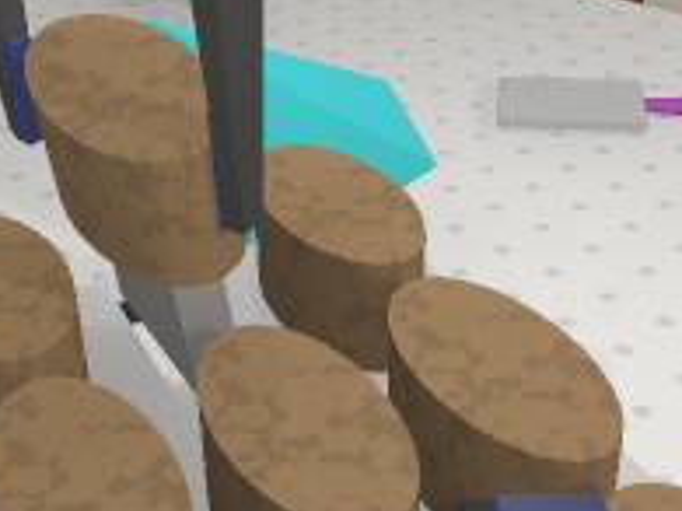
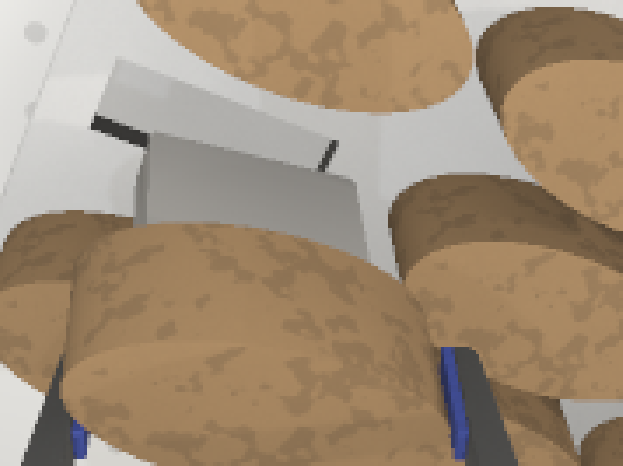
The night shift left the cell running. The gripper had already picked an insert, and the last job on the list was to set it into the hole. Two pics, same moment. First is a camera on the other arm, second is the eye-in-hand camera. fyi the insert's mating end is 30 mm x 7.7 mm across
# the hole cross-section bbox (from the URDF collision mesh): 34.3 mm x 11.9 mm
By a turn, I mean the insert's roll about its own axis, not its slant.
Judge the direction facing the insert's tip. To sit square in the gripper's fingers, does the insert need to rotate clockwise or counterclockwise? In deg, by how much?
clockwise, 18°
